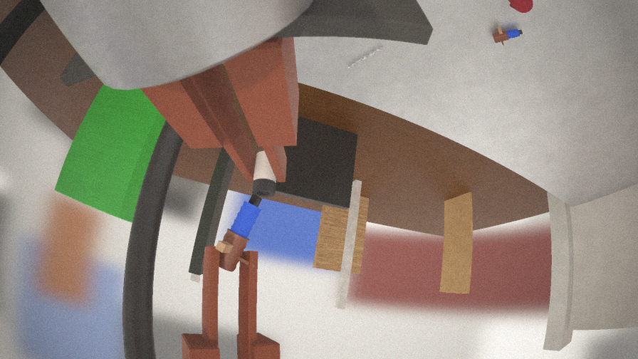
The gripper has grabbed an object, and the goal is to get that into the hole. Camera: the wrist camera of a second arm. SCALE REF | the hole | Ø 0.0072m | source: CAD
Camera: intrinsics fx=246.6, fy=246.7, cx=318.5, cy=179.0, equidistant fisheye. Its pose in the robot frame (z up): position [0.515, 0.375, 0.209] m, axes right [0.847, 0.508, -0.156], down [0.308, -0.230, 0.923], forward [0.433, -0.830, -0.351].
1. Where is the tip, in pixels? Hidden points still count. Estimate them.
(257, 196)

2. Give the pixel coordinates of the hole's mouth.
(263, 193)

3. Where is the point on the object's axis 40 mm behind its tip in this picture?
(226, 259)

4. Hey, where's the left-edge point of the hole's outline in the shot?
(257, 193)

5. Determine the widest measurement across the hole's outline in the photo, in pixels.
13 px

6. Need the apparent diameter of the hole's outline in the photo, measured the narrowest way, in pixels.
4 px

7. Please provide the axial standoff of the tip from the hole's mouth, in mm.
2.0 mm

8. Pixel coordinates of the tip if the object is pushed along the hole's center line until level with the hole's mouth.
(257, 192)

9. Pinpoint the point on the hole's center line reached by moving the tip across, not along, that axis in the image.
(263, 197)

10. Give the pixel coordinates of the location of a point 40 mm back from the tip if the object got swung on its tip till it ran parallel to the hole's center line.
(253, 268)

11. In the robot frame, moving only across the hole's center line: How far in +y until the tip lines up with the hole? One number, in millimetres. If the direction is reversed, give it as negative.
0.5

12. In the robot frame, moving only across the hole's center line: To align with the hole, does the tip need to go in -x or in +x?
+x

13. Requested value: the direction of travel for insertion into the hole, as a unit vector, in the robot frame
[-0.13, -0.09, -0.99]

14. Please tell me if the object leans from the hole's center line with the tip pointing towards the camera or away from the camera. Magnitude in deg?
towards, 11 deg

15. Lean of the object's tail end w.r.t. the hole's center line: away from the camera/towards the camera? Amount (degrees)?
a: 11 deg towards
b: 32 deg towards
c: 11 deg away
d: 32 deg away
c

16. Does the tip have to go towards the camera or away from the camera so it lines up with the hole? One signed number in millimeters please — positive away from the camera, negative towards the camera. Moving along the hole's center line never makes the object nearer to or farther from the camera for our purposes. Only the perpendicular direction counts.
0.5

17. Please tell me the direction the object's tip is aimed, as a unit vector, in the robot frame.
[0.20, 0.20, -0.96]

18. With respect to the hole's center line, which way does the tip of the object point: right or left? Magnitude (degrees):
right, 23 deg

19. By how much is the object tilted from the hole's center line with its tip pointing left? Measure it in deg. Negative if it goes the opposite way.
-23

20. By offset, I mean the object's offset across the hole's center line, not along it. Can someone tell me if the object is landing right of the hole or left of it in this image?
It's landing left of it.

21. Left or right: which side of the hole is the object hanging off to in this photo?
left

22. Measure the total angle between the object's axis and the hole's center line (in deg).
25 deg
